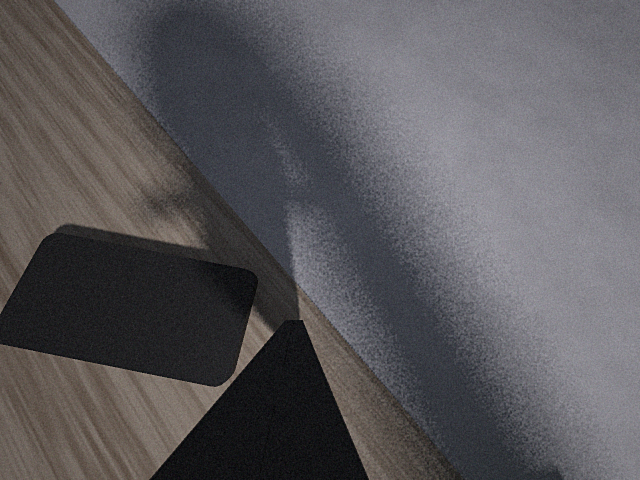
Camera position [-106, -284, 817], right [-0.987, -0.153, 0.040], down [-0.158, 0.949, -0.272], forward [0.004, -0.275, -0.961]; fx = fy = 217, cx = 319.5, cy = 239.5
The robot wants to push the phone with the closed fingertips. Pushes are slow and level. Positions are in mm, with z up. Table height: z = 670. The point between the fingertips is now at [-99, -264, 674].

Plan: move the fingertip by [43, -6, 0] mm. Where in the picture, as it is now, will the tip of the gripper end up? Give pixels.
[227, 311]

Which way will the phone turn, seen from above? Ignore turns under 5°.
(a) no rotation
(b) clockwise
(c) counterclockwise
a

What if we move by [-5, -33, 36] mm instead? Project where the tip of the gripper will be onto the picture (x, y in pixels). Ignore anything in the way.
[311, 272]

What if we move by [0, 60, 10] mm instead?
[269, 468]
